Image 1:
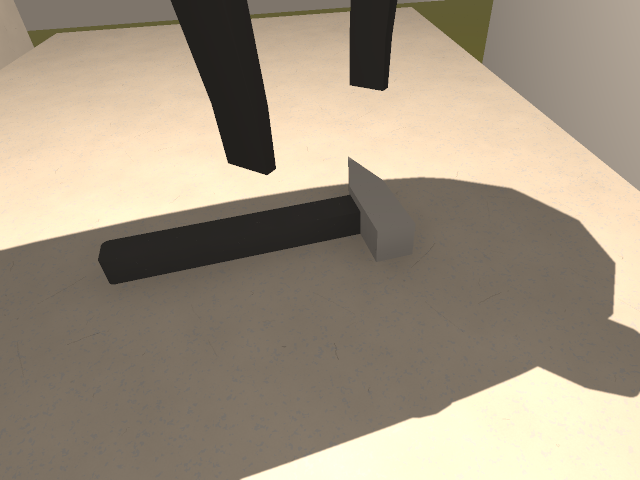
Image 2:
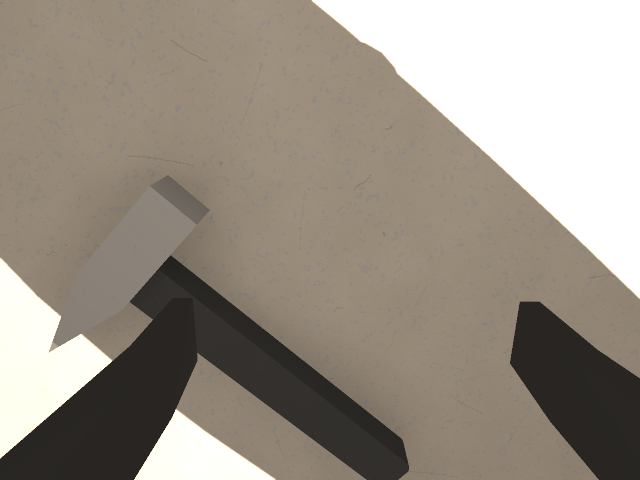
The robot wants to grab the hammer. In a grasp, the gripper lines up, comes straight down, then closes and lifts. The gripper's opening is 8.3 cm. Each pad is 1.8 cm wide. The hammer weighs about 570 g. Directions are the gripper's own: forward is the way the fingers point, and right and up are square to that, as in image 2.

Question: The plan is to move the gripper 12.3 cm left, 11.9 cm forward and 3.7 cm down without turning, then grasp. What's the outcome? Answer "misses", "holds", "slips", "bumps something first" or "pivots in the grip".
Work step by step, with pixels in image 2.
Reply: Open fingertips: [23, 277] and [182, 278]
Their height above the table: 1.5 cm
Way in: a finger hits the hammer at [179, 285].
Answer: bumps something first

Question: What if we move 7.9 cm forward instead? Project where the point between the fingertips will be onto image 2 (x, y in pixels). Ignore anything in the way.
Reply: [341, 237]

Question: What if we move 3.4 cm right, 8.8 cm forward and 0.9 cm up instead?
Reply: [419, 211]
